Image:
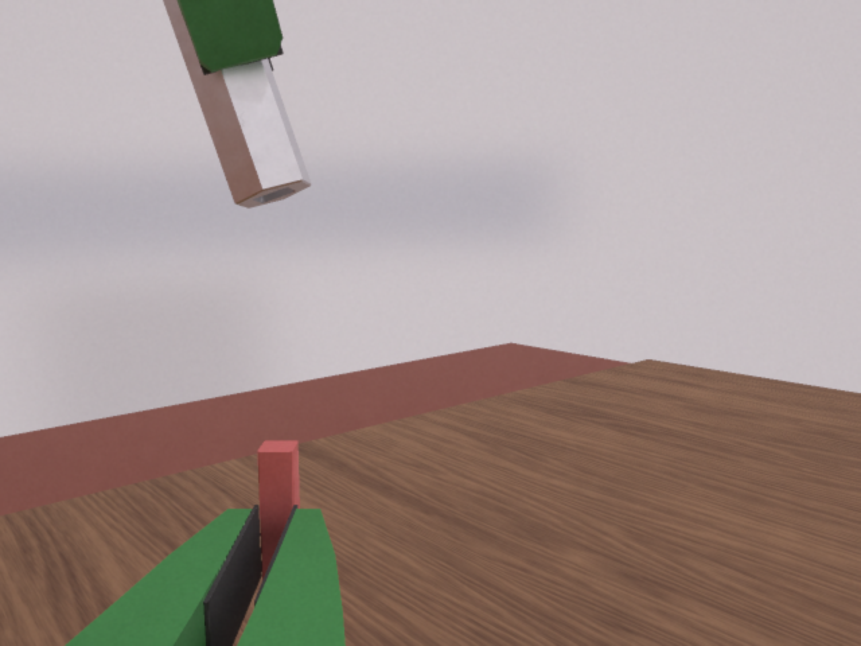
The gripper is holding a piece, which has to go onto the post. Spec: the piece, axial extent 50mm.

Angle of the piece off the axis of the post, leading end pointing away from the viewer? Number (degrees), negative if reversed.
-10

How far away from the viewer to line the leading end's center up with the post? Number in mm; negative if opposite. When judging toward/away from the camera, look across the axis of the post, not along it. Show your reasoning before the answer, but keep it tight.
Leading end at x=274, y=195, post at x=278, y=446
Gap along the axis ≈ 45.4 mm
Pushed straight on, it lands at x=282, y=438
Its miss has a component of 7.3 px away from the viewer
Scale that way ≈ 1.66 px/mm
Offset = 7.3 / 1.66 = 4.4 mm
Answer: -4.4

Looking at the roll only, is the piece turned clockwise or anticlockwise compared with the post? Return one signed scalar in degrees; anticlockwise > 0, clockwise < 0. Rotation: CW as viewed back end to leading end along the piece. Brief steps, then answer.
Across its leading end, its midline runs from x=241, y=207 to x=307, y=183
Matched to the post, that would run from x=241, y=207 to x=308, y=183
So it's rolled about 2° clockwise
Answer: -2

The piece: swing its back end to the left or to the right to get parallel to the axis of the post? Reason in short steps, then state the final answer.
Leading end at x=274, y=195
20 mm back along its center line: x=237, y=88
If it were straight, that would be at x=270, y=79
The difference has a component of 34.4 px to the left
At about 5.8 px/mm, that's 34.4 / 5.8 = 5.9 mm
Its back end leans asin(5.9 / 20) = 17° that way, so its leading end points to the right
Answer: Right
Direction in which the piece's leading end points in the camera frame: [0.33, 0.94, 0.04]
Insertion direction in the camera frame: [0.00, 0.99, 0.16]
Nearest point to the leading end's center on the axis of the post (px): x=269, y=195
